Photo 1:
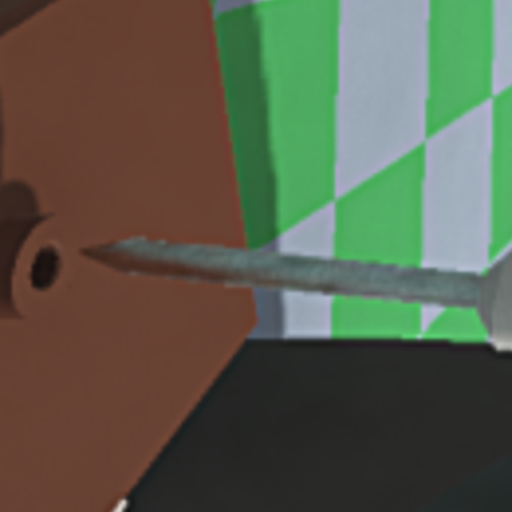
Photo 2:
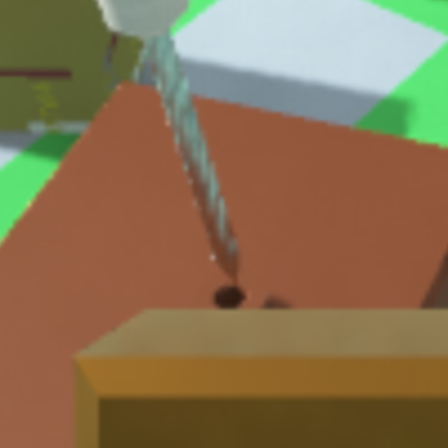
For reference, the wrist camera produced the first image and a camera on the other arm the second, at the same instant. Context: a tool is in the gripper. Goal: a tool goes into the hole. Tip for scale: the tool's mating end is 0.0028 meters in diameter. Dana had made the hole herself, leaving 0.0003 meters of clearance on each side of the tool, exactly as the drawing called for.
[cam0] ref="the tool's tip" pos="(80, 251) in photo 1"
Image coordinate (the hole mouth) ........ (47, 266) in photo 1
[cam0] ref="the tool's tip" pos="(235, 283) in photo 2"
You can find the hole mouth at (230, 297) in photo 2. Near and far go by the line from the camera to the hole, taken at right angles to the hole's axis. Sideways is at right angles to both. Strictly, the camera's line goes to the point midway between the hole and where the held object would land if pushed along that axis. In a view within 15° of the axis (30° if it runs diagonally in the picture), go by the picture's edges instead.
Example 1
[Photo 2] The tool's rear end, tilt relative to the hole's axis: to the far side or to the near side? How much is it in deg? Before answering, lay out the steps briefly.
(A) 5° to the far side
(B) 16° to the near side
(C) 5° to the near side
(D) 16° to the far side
If it were straight, the tool would be seen about 43° from end-on
It's seen about 48° from end-on
Its rear end leans 48 - 43 = 5° to the far side, so its tip points to the near side
Answer: A

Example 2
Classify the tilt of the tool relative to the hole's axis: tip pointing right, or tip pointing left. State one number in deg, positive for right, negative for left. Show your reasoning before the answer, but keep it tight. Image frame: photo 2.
Tip at (235, 283)
30 mm back along its center line: (166, 65)
If it were straight, that would be at (188, 74)
The difference has a component of 19.2 px left
At about 10.48 px/mm, that's 19.2 / 10.48 = 1.8 mm
Its rear end leans asin(1.8 / 30) = 3° that way, so its tip points right
Answer: 3

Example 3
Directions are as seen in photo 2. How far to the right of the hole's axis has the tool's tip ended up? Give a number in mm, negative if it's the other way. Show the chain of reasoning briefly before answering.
Tip at (235, 283), hole at (230, 297)
Gap along the axis ≈ 2.9 mm
Pushed straight in, it lands at (239, 301)
Its miss has a component of 8.8 px right
Scale that way ≈ 9.22 px/mm
Offset = 8.8 / 9.22 = 1.0 mm
Answer: 1.0

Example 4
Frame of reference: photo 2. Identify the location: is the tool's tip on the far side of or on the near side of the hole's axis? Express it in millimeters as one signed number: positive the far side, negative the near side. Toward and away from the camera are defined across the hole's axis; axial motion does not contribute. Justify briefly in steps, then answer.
Photo 2: tip at (235, 283), hole at (230, 297)
Photo 1: tip at (80, 251), hole at (47, 266)
Let g be the gap along the axis, d the offset away from photo 2's camera, and s the offset to the right in photo 2
s ≈ 1.0 mm
In photo 2 it looks 1.3 mm out along the axis: 0.68 g + 0.73 d = 1.3
In photo 1 it looks 2.1 mm out along the axis: 0.84 g - 0.17 d - 0.52 s = 2.1
Solving: g = 2.9 mm, d = -0.9 mm
Answer: -0.9
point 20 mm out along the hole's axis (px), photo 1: (281, 266)
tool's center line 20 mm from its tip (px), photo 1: (313, 274)
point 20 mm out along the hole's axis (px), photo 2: (199, 167)
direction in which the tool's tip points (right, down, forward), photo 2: [0.13, 0.78, 0.61]
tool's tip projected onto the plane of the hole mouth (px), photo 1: (46, 251)

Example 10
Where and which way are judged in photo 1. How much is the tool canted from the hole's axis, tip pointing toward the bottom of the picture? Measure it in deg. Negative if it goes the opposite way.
-5

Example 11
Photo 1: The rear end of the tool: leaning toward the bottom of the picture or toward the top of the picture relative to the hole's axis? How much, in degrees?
5° down

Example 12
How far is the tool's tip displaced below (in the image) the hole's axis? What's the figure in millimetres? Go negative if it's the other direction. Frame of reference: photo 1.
-1.2

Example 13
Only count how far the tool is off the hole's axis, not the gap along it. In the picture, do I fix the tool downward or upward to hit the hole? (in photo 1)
Fix it downward in the picture.
